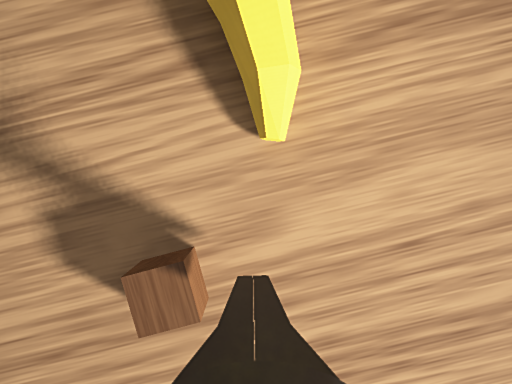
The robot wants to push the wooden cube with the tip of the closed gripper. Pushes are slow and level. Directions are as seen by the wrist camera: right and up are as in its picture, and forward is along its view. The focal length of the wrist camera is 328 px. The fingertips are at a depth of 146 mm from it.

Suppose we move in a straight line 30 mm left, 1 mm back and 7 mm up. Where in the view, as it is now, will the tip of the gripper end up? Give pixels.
(184, 264)

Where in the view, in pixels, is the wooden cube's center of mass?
(168, 288)

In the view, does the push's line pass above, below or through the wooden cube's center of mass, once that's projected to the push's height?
Above it

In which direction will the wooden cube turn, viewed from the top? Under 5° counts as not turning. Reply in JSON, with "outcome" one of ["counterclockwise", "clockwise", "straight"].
{"outcome": "counterclockwise"}
